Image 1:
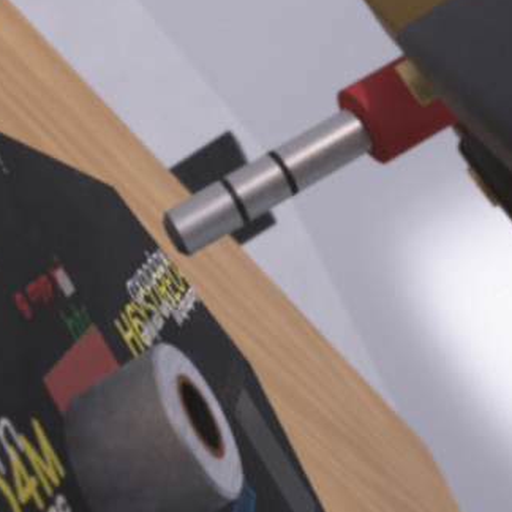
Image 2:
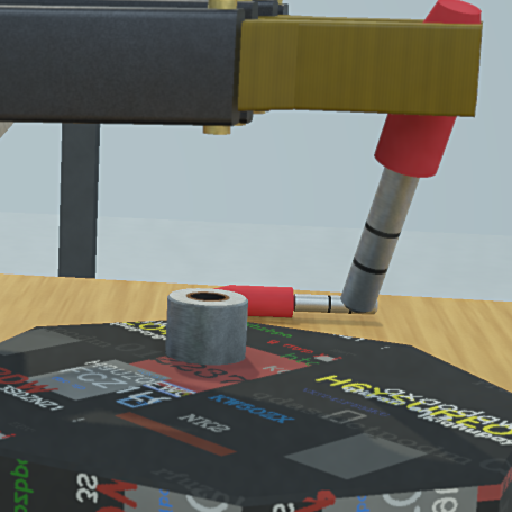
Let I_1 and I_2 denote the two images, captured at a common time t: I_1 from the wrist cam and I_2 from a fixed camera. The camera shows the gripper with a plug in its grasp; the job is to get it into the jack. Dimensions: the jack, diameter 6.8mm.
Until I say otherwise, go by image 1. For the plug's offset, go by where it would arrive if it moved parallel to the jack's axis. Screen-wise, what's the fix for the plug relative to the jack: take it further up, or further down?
Take it further down on the screen.
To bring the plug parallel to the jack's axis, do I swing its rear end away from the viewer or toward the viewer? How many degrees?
20° toward
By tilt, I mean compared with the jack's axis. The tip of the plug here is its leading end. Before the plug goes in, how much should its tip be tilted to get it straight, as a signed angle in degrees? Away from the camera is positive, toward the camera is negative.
+20°
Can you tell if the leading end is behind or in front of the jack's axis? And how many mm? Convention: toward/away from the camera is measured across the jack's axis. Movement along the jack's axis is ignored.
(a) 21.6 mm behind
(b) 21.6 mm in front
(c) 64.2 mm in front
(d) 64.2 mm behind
a
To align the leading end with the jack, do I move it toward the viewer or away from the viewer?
Toward
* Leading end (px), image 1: [170, 237]
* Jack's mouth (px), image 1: [200, 415]
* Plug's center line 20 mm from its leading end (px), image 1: [300, 162]
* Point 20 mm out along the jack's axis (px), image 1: [369, 314]
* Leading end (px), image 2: [355, 306]
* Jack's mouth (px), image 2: [207, 296]
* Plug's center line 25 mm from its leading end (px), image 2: [396, 188]
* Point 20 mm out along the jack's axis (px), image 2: [212, 194]
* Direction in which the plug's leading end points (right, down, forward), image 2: [-0.16, 0.87, 0.46]
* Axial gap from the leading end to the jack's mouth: 0.9 mm
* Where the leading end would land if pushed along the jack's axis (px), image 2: [355, 311]
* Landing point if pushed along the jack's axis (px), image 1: [165, 241]
